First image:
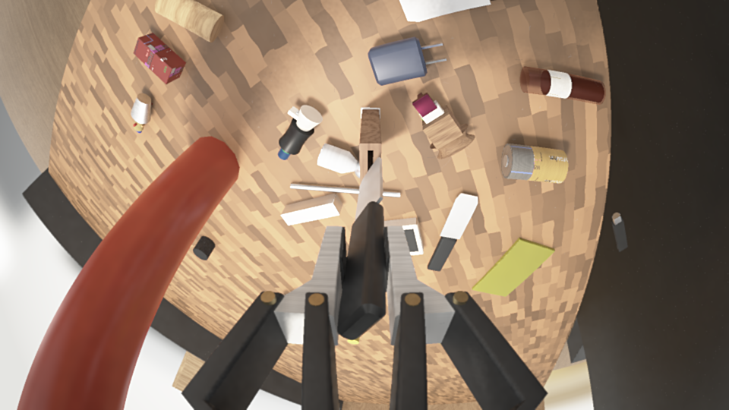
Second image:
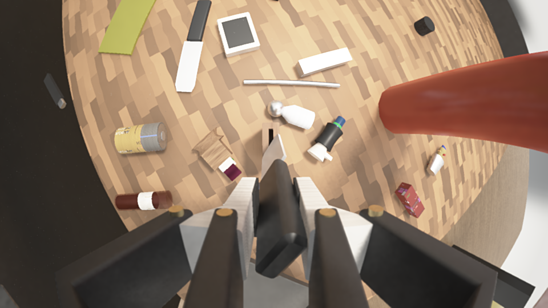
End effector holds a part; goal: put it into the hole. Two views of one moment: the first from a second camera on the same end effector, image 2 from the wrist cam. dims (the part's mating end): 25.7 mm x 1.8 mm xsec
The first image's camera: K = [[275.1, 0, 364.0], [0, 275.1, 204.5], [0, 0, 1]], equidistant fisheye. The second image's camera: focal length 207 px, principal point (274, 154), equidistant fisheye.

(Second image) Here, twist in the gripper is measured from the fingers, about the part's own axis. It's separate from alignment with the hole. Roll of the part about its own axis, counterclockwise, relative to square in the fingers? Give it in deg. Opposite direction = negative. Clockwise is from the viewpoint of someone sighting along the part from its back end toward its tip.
-32
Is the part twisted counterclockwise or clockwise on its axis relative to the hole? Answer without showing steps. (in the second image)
Clockwise
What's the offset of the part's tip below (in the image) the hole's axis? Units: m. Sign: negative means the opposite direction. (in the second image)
0.0000
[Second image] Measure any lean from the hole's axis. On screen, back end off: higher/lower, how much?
Lower, 12°
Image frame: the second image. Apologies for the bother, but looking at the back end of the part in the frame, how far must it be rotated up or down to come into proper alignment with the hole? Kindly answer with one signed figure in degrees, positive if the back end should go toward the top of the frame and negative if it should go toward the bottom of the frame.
+12°
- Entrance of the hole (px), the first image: (370, 166)
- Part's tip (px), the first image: (370, 168)
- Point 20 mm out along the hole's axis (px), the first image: (370, 183)
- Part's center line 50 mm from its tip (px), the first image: (368, 200)
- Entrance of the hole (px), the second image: (271, 144)
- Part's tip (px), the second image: (270, 144)
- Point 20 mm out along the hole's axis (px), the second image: (271, 145)
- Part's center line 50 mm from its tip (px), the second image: (272, 163)
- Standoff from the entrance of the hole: 0.0018 m
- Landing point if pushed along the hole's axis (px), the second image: (270, 144)
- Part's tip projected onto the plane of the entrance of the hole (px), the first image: (370, 166)
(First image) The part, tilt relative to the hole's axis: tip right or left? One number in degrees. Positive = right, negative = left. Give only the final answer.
1
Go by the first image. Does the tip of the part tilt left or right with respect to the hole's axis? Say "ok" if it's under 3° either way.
ok
